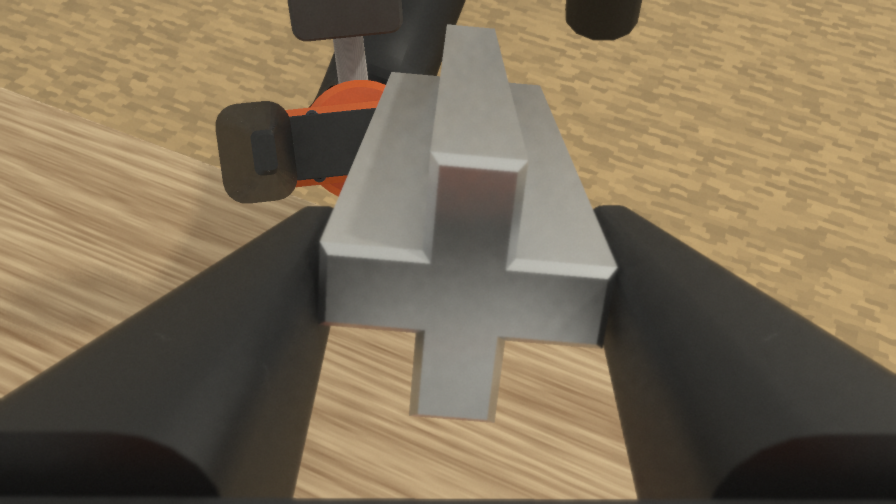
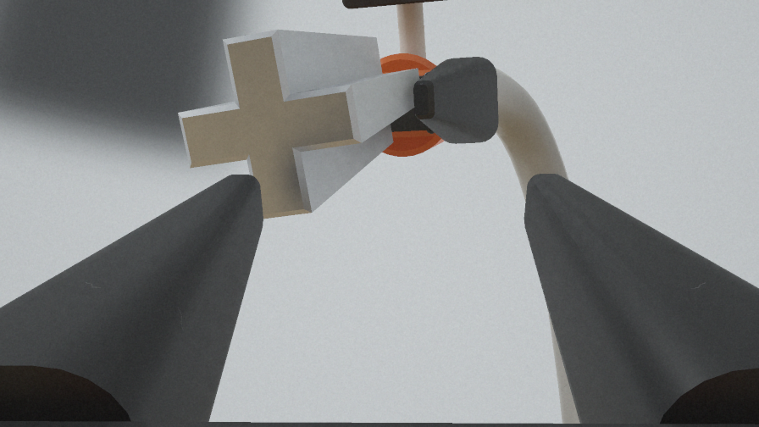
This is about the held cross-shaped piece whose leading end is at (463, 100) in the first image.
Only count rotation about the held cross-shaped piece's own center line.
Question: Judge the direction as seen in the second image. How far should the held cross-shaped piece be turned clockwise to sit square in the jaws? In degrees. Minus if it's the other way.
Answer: +5.5

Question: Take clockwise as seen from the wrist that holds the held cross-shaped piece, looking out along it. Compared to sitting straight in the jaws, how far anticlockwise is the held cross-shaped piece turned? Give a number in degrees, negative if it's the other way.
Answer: -5.5
